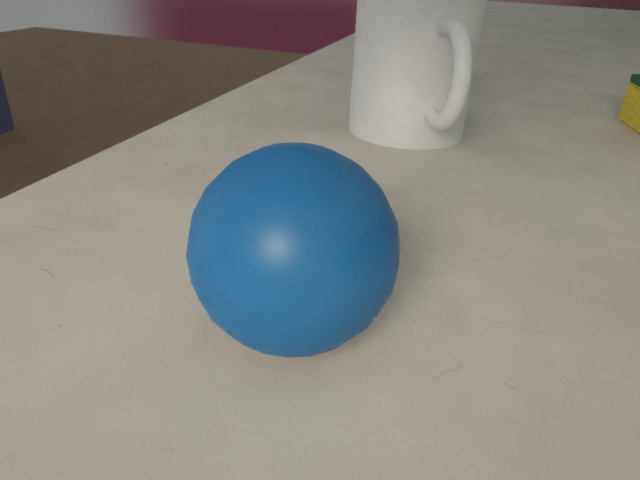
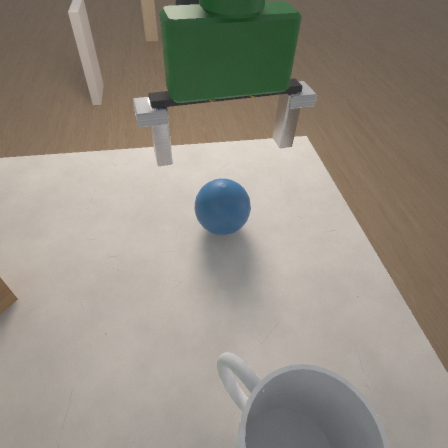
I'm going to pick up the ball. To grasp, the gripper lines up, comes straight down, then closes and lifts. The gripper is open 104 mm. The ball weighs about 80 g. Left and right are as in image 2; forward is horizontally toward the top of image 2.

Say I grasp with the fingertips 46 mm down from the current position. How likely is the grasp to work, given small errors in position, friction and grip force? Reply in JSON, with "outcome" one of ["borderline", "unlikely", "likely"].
{"outcome": "unlikely"}
